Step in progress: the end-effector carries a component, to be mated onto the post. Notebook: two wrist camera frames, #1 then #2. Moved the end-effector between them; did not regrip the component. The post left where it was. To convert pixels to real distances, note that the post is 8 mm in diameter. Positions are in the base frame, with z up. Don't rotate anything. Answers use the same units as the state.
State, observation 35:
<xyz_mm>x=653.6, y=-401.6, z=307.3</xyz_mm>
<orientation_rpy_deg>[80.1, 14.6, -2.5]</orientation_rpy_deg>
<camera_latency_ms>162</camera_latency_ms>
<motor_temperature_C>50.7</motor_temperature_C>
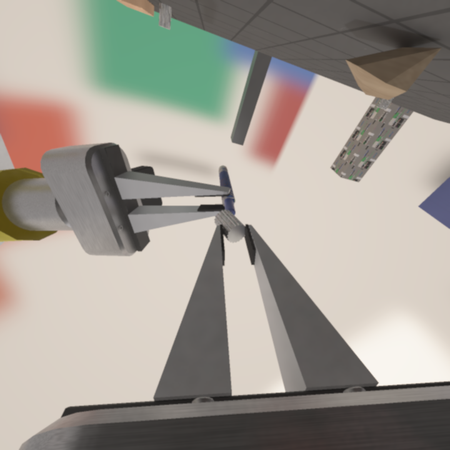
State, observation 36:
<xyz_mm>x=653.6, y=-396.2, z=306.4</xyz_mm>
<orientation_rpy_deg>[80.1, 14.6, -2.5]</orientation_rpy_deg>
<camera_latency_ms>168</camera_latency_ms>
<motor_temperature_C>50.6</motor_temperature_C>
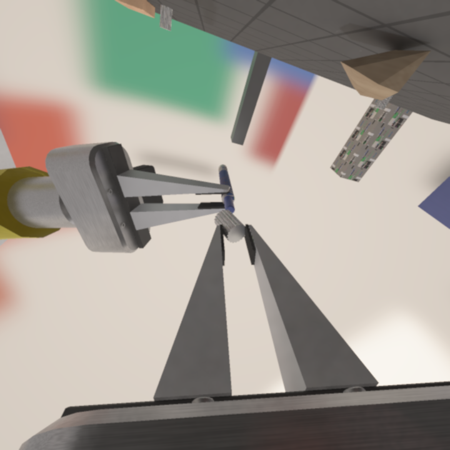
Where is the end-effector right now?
x=653.6, y=-396.2, z=306.4
